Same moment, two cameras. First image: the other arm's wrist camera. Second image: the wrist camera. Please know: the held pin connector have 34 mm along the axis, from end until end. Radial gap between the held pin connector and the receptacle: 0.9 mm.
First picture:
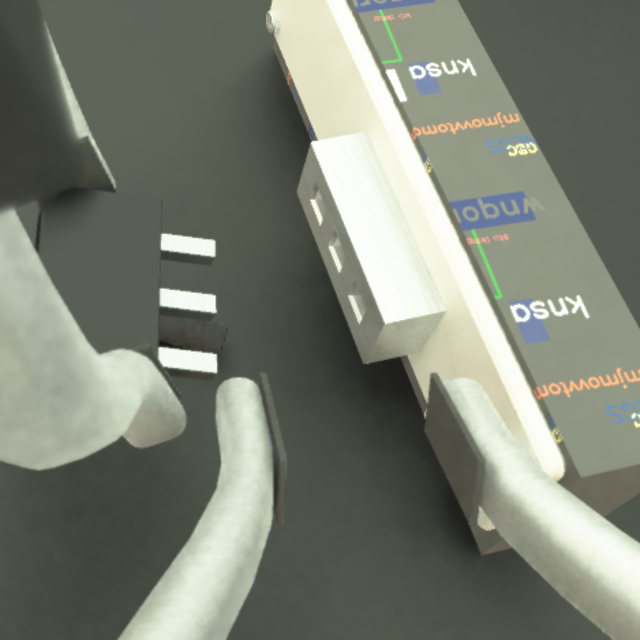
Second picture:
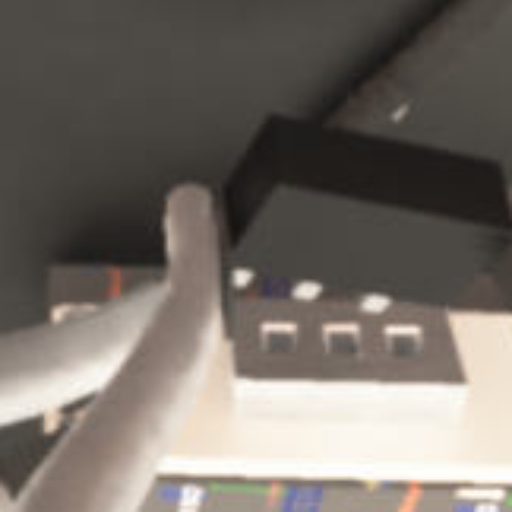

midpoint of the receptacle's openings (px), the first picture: x=336, y=251
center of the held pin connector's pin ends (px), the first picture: x=213, y=308
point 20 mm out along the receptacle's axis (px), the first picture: x=244, y=270
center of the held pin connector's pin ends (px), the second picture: x=300, y=287
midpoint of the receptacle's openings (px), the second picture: x=343, y=340
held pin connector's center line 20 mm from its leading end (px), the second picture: x=352, y=224
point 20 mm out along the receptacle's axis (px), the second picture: x=357, y=270
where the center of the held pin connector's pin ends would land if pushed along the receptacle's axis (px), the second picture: x=281, y=402
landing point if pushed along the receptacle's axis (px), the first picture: x=375, y=275
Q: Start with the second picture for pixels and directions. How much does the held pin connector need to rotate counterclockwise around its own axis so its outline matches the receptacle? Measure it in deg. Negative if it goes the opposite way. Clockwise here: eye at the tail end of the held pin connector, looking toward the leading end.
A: 0
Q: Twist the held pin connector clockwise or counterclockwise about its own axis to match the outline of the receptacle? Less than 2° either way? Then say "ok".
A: ok
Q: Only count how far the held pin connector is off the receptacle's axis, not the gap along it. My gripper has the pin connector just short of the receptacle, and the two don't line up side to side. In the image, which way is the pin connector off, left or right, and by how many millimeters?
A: Left, 8.9 mm
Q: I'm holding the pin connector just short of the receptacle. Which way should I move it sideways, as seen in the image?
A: Right.
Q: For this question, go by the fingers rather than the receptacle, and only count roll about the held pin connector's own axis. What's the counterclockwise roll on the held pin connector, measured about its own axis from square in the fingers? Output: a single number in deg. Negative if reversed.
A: -2
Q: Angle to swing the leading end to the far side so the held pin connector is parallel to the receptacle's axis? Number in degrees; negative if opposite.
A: -5
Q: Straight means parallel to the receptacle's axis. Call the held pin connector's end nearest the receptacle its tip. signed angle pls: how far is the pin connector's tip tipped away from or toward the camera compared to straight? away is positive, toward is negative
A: +5°
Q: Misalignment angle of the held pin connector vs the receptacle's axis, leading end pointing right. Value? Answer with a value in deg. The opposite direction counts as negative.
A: -18
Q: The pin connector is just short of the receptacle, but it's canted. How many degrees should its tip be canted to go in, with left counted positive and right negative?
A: -18°
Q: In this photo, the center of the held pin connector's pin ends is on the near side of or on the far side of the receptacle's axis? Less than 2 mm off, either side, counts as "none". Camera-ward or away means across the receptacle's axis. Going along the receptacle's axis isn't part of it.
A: near side
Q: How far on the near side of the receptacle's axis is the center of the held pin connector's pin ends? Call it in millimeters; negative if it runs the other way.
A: 17.4
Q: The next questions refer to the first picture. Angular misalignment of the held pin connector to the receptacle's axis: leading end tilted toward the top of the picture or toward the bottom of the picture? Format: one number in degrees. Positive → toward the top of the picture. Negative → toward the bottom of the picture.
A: -18
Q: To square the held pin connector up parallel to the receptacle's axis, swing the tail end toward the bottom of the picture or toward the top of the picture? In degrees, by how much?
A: down, 18°
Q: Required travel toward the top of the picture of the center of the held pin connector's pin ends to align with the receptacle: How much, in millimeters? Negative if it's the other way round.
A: 6.1
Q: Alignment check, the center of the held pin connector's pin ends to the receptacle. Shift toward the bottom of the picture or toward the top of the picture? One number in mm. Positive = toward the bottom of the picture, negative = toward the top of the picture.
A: -6.1
